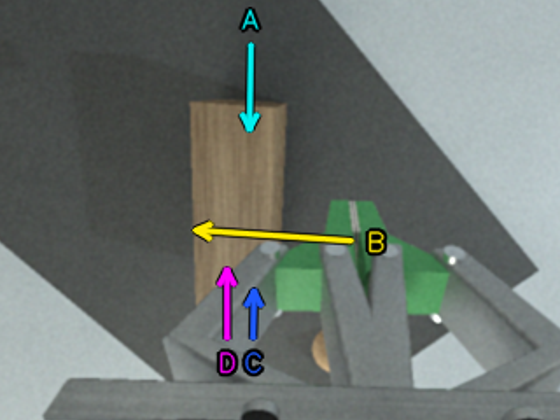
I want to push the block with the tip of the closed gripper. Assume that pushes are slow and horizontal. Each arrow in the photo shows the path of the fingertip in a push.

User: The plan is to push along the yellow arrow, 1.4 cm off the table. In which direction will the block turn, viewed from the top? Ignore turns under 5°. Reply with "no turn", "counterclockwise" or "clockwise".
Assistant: clockwise
